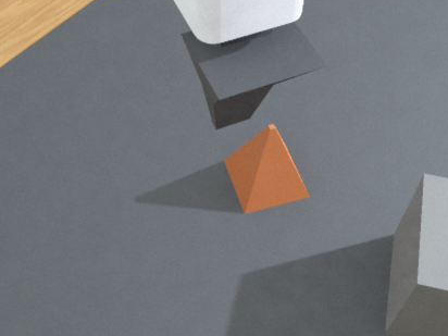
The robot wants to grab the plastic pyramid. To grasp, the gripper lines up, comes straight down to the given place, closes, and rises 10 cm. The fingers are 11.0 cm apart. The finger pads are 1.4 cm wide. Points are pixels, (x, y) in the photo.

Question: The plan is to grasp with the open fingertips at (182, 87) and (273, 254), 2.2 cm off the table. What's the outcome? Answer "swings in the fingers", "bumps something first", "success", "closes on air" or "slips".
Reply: closes on air
